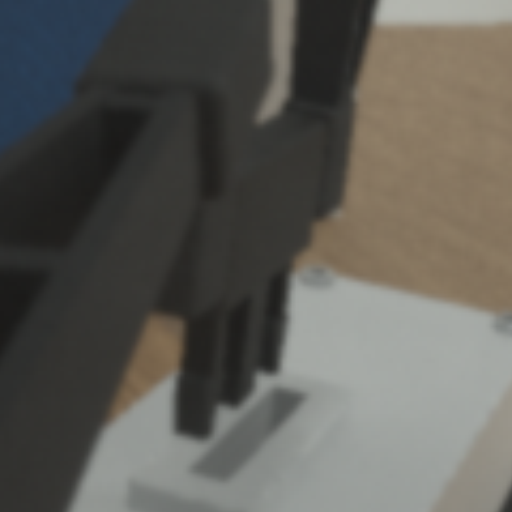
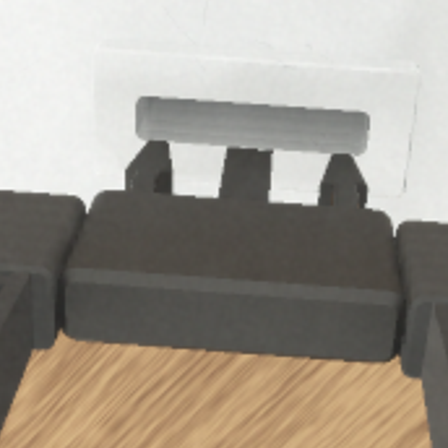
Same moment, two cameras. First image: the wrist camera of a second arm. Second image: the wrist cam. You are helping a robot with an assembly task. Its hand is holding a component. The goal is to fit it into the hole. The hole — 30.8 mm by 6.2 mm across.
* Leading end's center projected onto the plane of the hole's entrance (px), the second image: [250, 155]
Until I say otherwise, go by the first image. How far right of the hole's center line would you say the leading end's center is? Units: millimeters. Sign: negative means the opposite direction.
-3.8
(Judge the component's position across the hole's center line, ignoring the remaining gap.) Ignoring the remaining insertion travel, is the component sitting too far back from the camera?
Yes.
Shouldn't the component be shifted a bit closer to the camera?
Yes
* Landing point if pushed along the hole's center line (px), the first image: [226, 423]
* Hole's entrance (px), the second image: [252, 126]
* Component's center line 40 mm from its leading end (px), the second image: [229, 321]
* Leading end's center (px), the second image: [248, 166]
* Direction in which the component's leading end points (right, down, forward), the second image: [0.05, -0.47, 0.88]
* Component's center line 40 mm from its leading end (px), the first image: [261, 138]
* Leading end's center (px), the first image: [229, 399]
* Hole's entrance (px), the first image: [252, 430]
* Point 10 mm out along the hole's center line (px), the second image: [248, 154]
